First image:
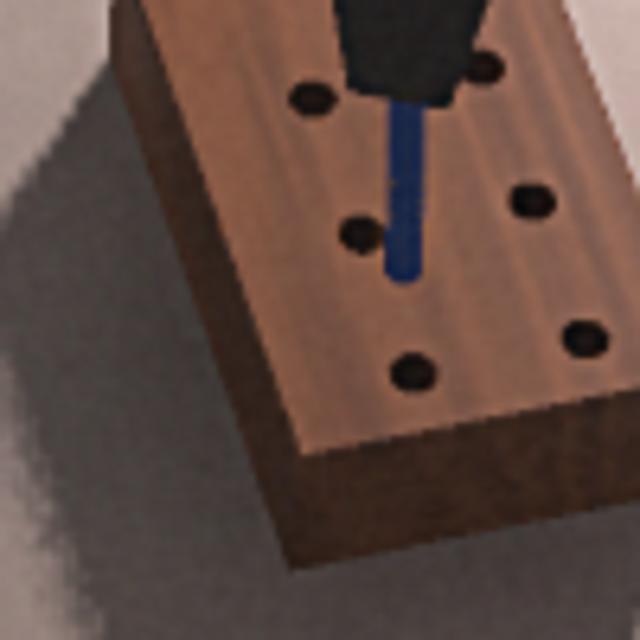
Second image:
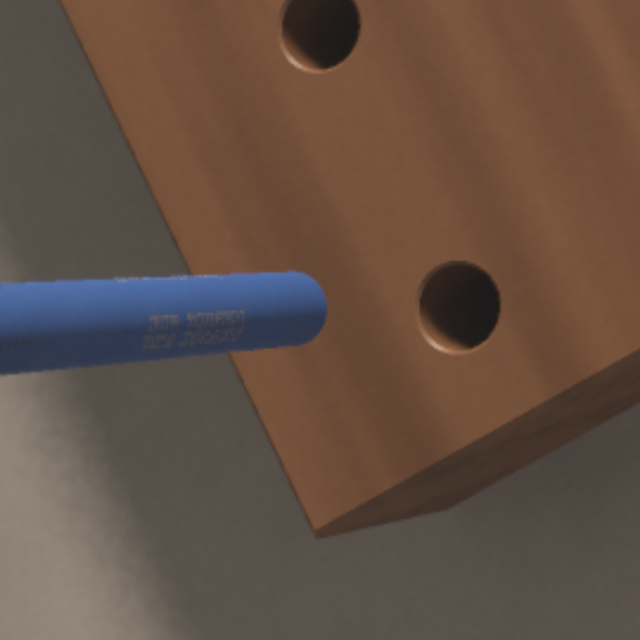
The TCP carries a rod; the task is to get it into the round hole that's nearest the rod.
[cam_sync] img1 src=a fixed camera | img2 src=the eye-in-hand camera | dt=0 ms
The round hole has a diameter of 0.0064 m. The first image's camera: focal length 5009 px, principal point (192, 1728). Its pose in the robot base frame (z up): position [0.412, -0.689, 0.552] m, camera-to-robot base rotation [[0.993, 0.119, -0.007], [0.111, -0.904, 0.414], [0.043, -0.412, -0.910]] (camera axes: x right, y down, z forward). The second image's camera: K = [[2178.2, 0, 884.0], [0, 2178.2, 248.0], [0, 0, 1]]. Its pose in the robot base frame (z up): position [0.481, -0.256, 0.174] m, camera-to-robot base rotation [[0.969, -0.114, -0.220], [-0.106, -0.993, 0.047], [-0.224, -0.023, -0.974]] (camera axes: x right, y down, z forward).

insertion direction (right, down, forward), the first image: [-0.04, 0.41, 0.91]

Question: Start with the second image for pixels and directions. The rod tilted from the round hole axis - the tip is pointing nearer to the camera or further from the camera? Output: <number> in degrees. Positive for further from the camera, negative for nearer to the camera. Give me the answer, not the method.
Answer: -3

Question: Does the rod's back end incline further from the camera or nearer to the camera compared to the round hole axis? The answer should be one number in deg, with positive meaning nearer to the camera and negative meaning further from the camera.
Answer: -3
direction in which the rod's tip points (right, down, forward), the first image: [0.02, 0.39, 0.92]
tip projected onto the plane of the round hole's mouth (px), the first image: (391, 368)
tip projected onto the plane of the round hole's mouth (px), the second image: (421, 307)
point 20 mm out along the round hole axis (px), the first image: (426, 271)
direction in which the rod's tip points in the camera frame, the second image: [0.28, -0.01, 0.96]
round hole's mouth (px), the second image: (457, 307)
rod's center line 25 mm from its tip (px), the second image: (45, 326)
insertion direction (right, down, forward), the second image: [0.22, 0.02, 0.97]

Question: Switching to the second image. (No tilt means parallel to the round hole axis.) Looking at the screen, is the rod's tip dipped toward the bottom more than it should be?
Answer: No

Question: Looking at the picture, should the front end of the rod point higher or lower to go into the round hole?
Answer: lower
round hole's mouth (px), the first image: (413, 373)
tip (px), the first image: (403, 269)
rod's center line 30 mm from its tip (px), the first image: (407, 109)
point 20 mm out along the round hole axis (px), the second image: (330, 308)
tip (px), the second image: (294, 308)

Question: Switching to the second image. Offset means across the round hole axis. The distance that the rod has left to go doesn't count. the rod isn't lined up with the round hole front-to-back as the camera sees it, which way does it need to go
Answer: forward, toward the camera

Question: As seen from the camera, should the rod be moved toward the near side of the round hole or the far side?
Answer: near

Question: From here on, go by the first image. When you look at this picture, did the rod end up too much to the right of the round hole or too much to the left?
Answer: left
